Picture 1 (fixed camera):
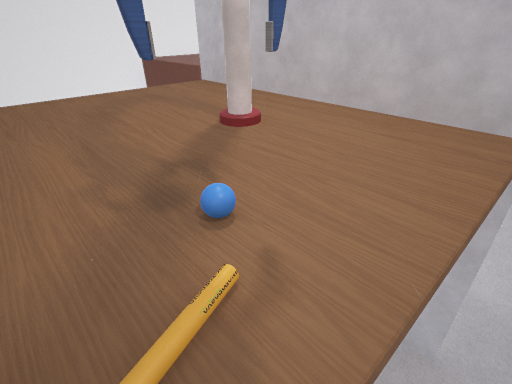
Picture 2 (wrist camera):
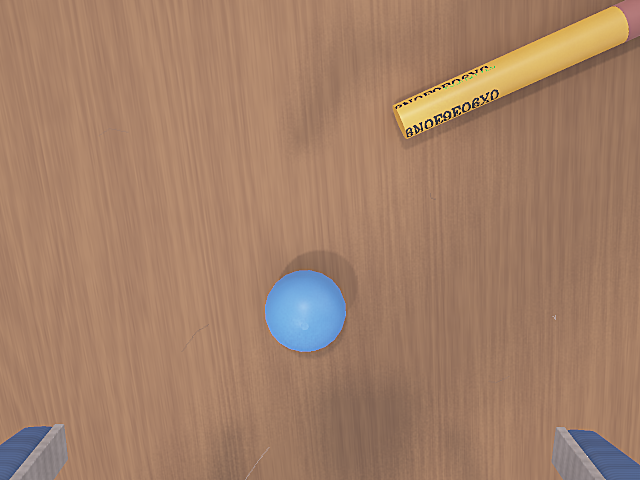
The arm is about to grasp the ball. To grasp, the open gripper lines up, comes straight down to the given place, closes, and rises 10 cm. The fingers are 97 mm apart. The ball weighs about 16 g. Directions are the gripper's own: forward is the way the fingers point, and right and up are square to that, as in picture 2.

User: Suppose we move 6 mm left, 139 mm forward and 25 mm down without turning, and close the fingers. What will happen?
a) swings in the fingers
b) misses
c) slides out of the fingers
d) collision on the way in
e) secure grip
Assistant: e

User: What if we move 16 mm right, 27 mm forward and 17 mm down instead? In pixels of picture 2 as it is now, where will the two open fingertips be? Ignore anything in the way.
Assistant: (183, 437) and (562, 439)

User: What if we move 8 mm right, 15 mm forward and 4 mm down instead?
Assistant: (134, 415) and (558, 418)
